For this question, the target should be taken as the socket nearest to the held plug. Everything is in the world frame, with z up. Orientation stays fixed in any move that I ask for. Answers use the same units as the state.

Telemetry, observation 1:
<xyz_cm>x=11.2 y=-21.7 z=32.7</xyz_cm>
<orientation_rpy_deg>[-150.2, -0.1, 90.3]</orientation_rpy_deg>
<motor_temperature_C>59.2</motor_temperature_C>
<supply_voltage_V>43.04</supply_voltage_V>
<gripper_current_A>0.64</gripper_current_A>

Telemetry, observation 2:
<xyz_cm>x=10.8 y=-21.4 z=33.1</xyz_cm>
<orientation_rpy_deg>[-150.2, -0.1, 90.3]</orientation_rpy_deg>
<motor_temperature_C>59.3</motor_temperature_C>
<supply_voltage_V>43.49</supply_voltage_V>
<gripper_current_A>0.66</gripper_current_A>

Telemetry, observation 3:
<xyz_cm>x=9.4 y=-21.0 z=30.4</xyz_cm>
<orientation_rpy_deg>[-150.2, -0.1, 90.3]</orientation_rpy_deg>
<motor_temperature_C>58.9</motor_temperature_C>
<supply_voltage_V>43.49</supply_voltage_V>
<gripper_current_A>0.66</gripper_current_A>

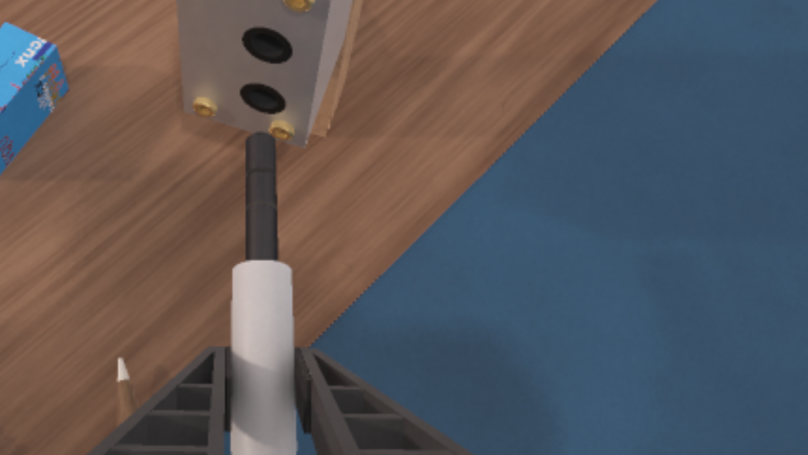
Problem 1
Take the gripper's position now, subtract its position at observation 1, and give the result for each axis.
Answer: x=-1.8 y=0.7 z=-2.3
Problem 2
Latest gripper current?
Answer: 0.66 A
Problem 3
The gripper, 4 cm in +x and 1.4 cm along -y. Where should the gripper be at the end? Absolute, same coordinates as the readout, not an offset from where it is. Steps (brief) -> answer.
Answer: Now at x=9.4 y=-21.0 z=30.4
Move by x=4.0 y=-1.4 z=0.0
x: 9.4 + 4.0 = 13.4
y: -21.0 - 1.4 = -22.4
z: 30.4 + 0.0 = 30.4
=> x=13.4 y=-22.4 z=30.4
